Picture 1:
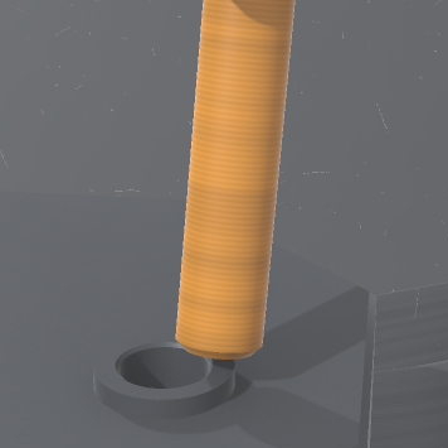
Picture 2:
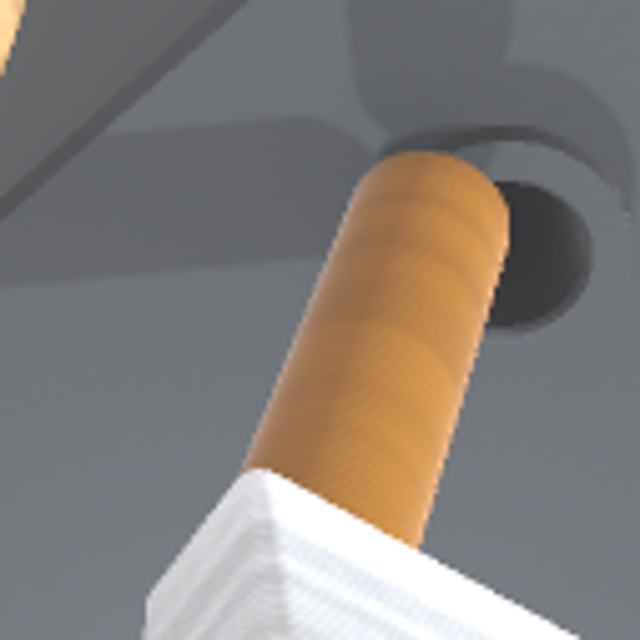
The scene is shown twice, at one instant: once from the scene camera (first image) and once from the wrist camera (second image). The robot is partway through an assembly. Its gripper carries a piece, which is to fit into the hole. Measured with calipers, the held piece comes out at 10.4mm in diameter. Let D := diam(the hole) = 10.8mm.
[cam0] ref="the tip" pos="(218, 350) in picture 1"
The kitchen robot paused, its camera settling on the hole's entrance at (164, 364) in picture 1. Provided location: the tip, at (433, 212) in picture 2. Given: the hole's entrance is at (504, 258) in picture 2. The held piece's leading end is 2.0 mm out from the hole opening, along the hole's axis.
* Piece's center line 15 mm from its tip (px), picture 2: (386, 343)
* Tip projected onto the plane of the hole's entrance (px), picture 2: (432, 198)
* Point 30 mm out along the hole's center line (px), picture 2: (537, 504)
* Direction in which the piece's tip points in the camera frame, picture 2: [0.24, -0.52, 0.82]
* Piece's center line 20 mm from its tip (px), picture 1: (232, 185)

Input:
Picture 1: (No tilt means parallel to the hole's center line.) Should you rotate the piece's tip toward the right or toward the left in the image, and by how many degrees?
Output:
Toward the right, 5°

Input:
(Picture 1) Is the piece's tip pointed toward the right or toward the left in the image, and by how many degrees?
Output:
Toward the left, 5°

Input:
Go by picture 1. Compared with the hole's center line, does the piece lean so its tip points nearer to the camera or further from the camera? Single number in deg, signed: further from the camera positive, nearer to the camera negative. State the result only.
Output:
-13

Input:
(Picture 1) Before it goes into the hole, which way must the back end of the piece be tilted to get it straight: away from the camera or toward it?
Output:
The back end must be tilted 13° toward the camera.
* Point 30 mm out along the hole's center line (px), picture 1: (159, 128)
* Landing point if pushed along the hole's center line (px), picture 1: (218, 365)
